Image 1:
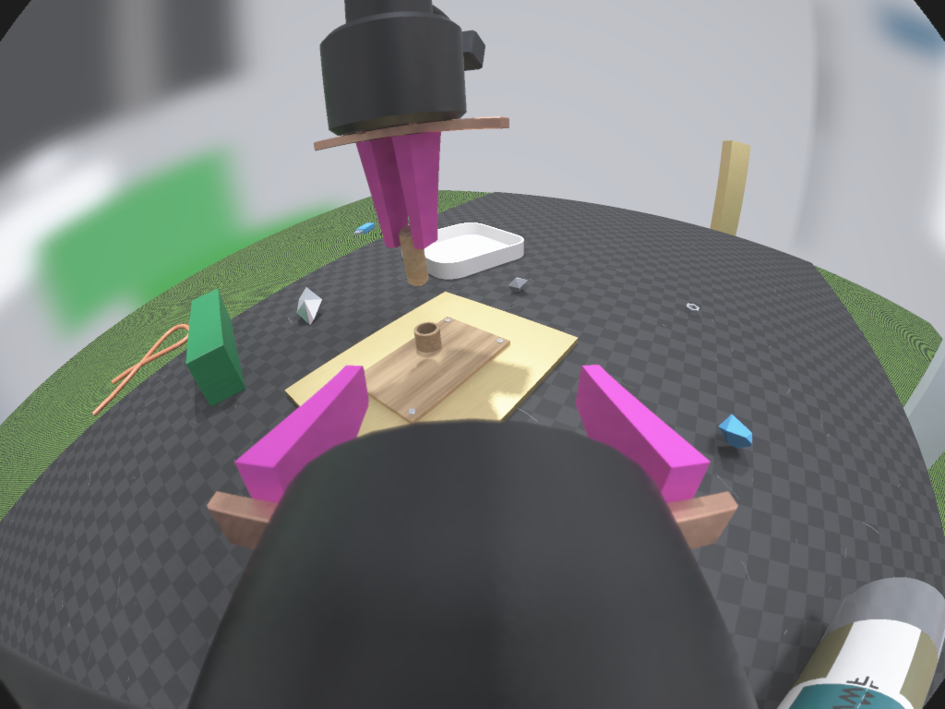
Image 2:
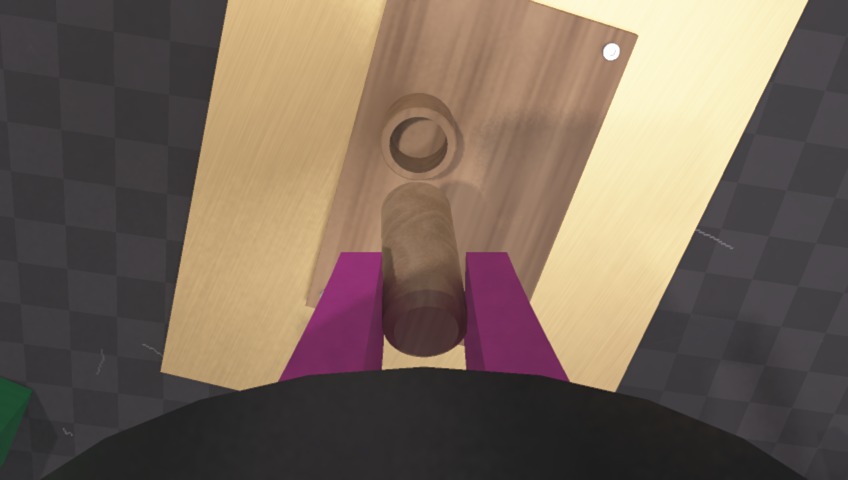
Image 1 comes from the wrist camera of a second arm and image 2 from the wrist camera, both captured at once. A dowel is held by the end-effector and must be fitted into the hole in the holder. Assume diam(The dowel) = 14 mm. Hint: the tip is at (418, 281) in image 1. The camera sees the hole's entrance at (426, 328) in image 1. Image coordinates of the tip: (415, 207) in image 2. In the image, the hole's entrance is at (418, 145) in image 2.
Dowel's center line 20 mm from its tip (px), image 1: (413, 255)
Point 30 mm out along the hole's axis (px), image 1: (421, 290)
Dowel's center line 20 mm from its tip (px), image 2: (420, 264)
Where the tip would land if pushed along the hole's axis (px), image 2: (417, 149)
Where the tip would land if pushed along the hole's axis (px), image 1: (425, 329)
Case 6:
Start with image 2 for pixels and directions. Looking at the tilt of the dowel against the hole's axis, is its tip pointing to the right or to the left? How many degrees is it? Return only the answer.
3° left
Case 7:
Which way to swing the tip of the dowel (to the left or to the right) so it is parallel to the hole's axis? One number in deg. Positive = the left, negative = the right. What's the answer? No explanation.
-3
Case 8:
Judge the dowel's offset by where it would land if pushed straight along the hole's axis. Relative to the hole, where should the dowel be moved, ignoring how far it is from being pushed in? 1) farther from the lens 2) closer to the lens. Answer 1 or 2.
2
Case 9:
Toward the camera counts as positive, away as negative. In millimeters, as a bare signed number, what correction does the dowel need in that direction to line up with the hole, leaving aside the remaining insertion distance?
1
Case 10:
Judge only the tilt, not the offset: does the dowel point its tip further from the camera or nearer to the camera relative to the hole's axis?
Nearer
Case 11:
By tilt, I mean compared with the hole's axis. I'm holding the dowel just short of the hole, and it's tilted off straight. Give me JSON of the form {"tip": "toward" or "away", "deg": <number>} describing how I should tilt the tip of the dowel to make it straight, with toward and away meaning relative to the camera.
{"tip": "away", "deg": 8}
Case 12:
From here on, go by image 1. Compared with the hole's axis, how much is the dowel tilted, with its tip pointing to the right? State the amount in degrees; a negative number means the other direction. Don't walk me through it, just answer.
+2
